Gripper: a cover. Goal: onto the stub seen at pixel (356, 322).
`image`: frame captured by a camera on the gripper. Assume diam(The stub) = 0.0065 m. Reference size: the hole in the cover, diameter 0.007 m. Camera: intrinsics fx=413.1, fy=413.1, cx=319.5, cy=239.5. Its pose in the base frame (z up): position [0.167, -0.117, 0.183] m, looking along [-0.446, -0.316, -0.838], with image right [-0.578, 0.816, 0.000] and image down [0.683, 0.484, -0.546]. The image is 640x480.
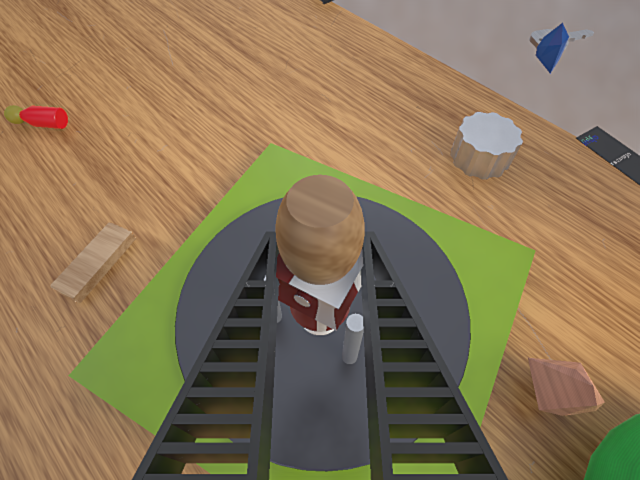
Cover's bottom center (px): [320, 315]
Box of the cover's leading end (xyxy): [299, 297, 340, 335]
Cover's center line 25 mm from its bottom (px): [320, 275]
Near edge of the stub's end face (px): [355, 331]
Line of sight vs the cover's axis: 23°
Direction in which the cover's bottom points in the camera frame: [0.00, 0.55, 0.84]
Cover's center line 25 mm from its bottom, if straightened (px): [320, 275]
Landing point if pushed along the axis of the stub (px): [320, 339]
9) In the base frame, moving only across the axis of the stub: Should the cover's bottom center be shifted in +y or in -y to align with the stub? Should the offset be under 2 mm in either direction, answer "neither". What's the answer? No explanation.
+y
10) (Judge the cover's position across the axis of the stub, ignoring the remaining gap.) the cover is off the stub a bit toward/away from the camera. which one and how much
toward, 7.4 mm
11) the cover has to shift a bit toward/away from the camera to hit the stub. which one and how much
away, 7.4 mm
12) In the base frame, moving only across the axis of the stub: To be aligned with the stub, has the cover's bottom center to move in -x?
Yes
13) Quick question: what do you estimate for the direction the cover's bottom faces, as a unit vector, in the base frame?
[0.00, 0.00, -1.00]
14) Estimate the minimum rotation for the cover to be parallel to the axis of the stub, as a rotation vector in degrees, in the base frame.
[0, 0, 0]
